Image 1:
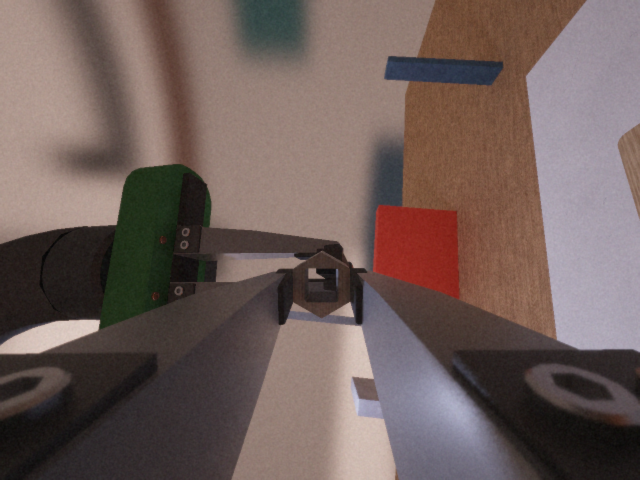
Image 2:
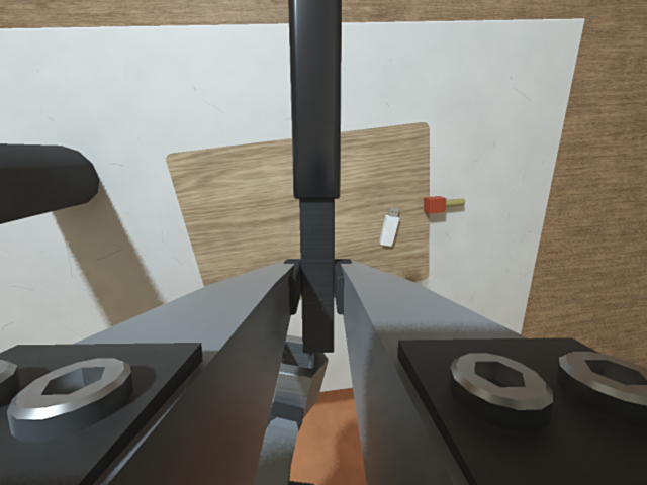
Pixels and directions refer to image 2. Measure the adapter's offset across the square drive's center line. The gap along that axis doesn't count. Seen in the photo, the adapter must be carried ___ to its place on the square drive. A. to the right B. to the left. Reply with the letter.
A

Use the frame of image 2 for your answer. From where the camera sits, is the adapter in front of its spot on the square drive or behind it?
in front

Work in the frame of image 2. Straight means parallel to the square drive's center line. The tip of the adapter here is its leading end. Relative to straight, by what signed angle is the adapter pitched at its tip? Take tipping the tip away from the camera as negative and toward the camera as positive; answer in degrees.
+9°

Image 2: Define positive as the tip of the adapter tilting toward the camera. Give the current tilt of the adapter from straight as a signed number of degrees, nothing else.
9

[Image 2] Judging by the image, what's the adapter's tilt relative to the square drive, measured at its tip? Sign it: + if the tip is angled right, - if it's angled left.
11°
